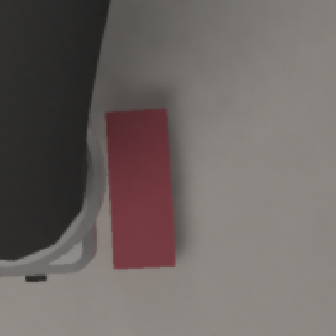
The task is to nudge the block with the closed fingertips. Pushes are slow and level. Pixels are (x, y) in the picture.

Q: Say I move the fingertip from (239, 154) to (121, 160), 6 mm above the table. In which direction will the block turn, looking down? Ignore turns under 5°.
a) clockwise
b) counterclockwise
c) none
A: b
